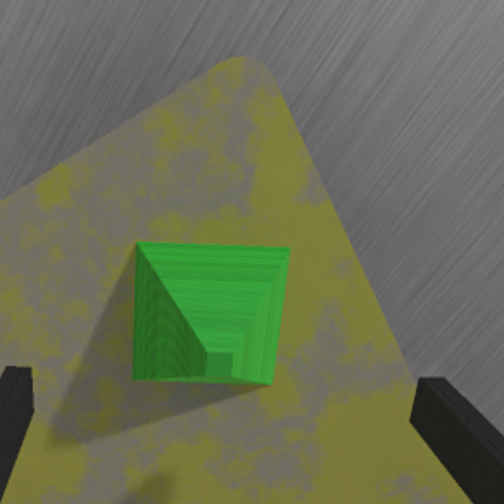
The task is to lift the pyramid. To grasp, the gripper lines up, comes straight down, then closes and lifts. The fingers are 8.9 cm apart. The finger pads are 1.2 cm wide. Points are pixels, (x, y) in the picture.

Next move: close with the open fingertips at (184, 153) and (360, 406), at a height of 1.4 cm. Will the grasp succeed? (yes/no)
no
